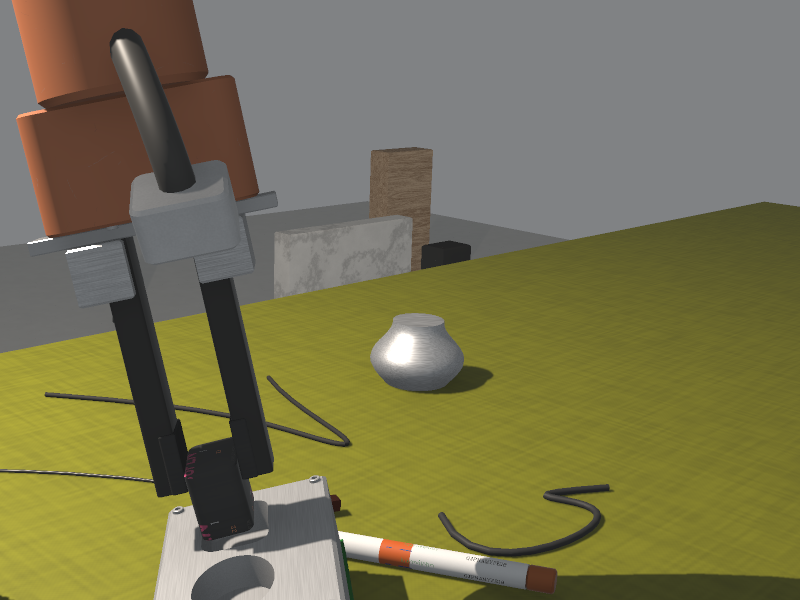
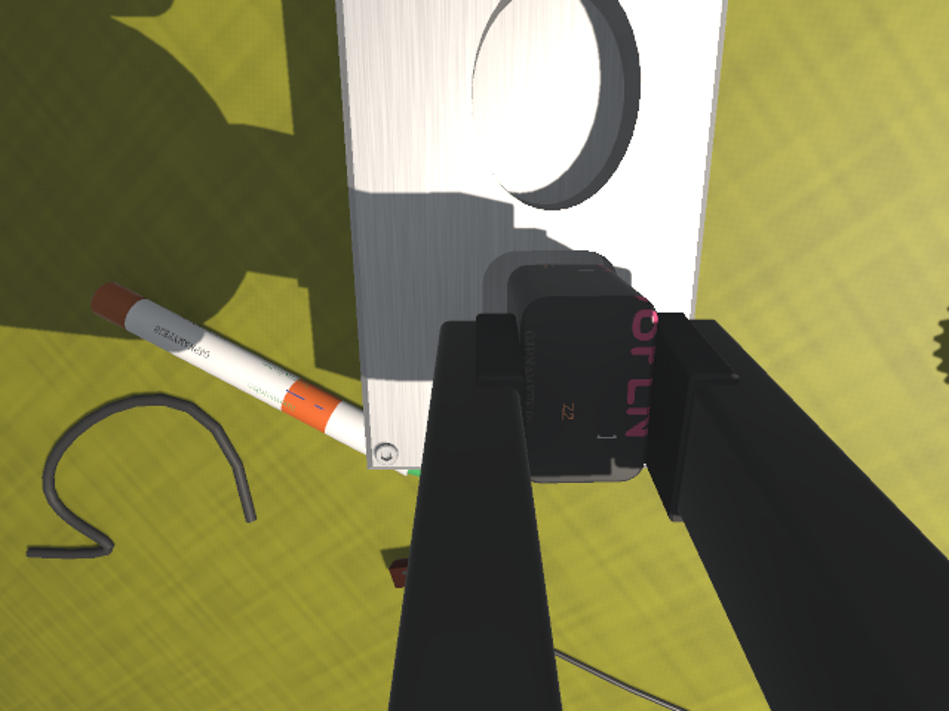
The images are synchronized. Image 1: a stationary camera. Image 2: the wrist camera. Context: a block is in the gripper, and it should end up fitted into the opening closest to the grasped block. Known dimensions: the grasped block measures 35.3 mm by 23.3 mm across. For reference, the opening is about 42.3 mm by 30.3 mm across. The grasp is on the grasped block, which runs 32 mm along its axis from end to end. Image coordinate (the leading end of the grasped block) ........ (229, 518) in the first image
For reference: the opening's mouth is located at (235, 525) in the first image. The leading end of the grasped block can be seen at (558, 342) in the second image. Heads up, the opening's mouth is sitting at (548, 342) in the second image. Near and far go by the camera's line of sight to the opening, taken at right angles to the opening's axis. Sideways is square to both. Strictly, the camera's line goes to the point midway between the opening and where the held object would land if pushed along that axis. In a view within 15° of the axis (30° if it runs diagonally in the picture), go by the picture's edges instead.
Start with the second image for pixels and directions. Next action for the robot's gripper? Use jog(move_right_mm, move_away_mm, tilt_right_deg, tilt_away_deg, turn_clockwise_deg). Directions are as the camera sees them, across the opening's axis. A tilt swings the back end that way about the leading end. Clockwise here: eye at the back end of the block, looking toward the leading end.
jog(-2.1, 0.6, -2, 0, 0)
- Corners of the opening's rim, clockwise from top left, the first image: (204, 512), (267, 497), (268, 539), (200, 555)
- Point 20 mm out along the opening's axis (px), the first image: (225, 485)
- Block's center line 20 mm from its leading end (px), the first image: (218, 479)
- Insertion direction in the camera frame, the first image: [0.18, 0.95, 0.27]
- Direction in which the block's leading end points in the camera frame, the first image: [0.21, 0.94, 0.28]
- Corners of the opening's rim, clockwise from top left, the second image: (482, 251), (620, 250), (608, 425), (482, 426)
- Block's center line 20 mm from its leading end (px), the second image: (574, 373)
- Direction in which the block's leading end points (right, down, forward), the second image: [-0.03, -0.31, 0.95]
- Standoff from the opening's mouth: 4.4 mm
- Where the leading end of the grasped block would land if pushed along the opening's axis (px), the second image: (556, 336)
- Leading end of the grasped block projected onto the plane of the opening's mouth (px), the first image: (231, 527)

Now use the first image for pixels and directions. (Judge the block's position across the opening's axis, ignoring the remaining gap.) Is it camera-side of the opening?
Yes.

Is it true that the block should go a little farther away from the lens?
Yes
